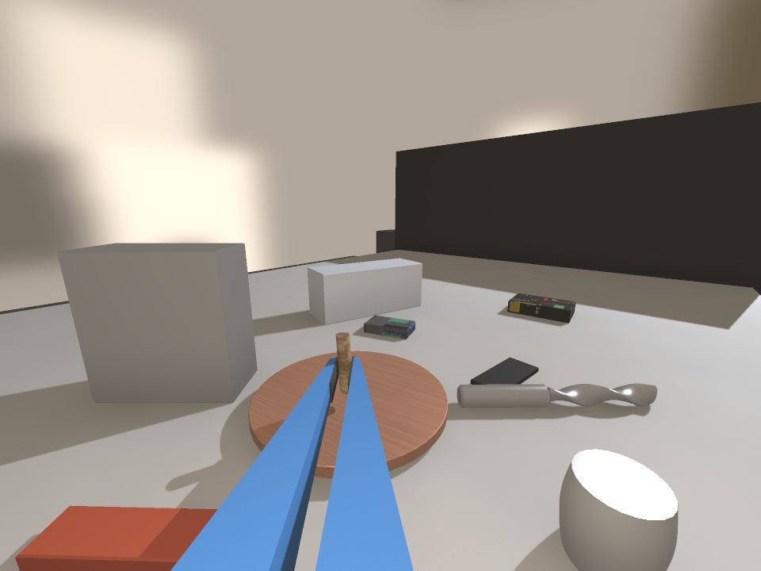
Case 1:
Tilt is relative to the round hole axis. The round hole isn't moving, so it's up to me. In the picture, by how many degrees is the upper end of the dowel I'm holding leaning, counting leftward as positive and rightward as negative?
2°
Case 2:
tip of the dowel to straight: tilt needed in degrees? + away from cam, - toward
+5°
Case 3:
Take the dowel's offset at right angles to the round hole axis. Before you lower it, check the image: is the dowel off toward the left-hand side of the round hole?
No
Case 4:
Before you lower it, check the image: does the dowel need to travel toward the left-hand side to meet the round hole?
Yes
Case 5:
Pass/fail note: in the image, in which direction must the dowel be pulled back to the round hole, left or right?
Left
